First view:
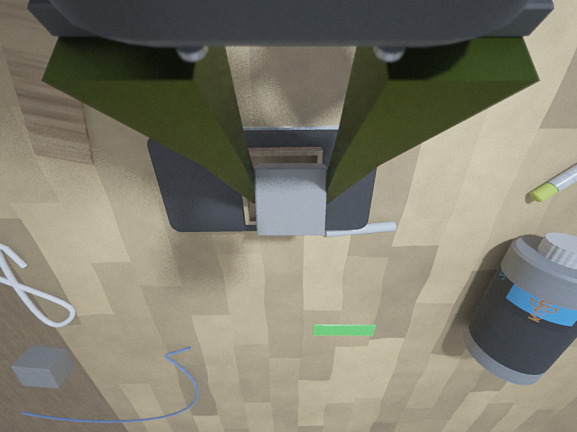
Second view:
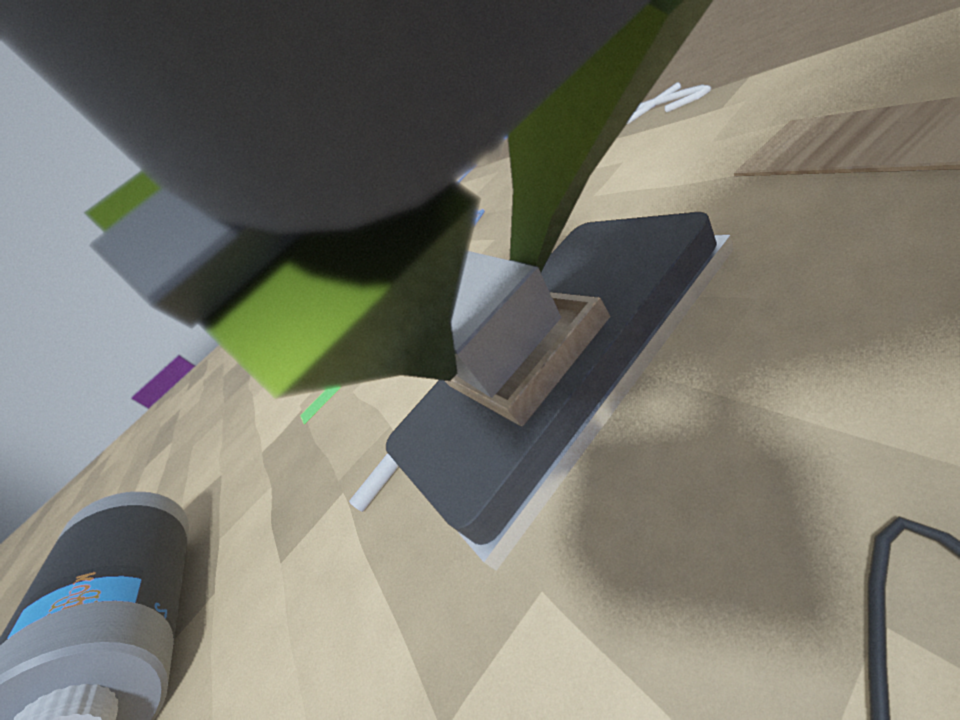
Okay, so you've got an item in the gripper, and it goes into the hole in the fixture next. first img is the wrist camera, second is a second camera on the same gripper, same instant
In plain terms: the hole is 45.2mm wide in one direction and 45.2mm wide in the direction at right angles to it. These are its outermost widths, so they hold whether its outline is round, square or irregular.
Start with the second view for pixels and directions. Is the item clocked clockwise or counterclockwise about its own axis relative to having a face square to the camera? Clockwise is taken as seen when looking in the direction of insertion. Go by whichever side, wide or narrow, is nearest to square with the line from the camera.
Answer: Counterclockwise

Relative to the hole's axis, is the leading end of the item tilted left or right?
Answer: Left

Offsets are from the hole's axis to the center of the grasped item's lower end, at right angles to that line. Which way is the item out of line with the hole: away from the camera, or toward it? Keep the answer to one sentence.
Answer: It is out of line toward the camera.

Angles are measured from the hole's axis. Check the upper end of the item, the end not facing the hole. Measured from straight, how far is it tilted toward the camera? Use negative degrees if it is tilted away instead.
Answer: 10°

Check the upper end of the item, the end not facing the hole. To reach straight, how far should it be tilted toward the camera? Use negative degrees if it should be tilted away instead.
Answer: -10°

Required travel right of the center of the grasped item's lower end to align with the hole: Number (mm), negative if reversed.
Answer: 5.7

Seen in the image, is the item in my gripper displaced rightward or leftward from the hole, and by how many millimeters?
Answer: Leftward, 5.7 mm
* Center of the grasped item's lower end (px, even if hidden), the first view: (290, 193)
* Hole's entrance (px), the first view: (281, 190)
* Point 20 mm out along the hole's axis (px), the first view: (280, 204)
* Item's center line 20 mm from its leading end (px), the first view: (290, 201)
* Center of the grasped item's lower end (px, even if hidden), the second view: (493, 341)
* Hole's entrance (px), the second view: (510, 338)
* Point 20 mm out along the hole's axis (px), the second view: (480, 300)
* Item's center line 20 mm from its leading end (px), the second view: (468, 304)
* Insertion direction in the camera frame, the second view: [0.55, 0.65, 0.52]
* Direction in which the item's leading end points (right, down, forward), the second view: [0.44, 0.60, 0.66]
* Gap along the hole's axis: 4.8 mm
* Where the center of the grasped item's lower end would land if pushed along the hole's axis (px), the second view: (500, 350)
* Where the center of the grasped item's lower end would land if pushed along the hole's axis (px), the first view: (290, 190)

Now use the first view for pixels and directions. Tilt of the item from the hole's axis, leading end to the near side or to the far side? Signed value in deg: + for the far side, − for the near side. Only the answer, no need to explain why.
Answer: 11

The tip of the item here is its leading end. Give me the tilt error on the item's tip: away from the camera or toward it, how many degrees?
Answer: Away from the camera, 11°
